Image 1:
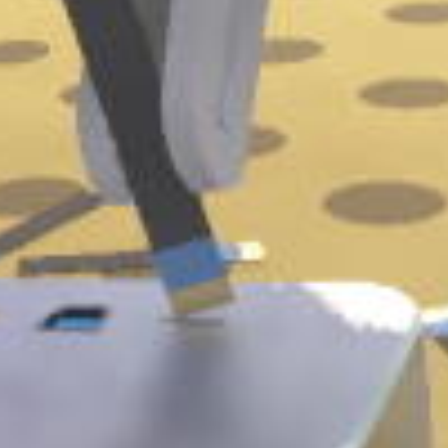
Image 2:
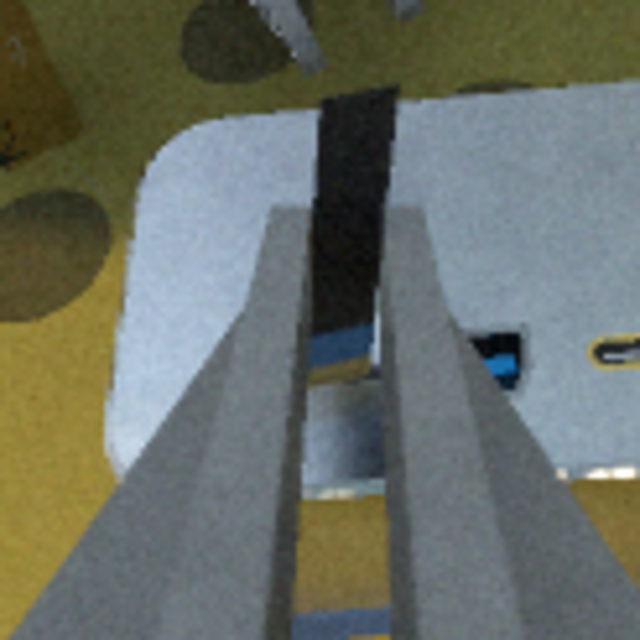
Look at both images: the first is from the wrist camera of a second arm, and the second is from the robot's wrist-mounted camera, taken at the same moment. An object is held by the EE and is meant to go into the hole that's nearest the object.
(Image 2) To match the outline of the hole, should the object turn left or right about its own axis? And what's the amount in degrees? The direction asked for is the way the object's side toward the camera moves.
18 degrees left

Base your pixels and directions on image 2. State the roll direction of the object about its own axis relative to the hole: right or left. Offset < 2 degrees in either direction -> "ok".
right

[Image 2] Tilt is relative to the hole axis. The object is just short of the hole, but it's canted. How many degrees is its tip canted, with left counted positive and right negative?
+11°

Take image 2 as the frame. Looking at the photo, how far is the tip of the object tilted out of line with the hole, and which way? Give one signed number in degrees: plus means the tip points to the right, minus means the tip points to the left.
-11°

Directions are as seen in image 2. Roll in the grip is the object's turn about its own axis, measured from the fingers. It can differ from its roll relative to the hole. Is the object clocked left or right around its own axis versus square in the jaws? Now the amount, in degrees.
18 degrees right

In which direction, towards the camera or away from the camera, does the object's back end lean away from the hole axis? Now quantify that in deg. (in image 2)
1 degree away

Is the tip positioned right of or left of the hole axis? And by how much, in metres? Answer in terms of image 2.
0.0019 m left

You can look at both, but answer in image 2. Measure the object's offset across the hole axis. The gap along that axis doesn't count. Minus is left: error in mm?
-1.9 mm
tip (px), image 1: (205, 310)
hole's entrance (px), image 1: (191, 320)
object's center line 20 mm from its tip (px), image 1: (159, 176)
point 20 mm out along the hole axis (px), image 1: (174, 181)
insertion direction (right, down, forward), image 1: [0.15, 0.92, 0.37]
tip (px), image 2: (335, 380)
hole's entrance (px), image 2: (350, 373)
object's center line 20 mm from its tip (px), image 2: (344, 272)
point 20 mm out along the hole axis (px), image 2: (327, 275)
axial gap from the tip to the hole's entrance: 0.0010 m
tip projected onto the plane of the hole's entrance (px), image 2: (336, 384)
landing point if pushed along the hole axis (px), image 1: (206, 316)
